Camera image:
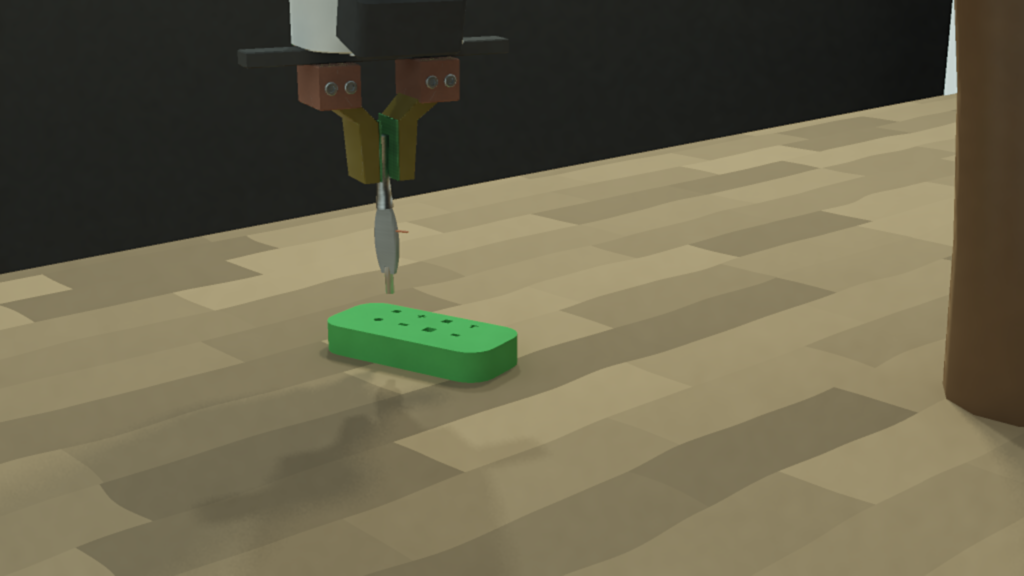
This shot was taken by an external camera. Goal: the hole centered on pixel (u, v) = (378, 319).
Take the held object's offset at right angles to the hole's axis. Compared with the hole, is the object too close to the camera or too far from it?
Too close
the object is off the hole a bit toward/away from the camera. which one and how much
toward, 16 mm
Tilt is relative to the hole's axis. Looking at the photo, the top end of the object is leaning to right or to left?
left
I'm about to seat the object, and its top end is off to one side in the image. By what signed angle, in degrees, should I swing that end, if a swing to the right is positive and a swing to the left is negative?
2.1°
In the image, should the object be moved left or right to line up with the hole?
Left
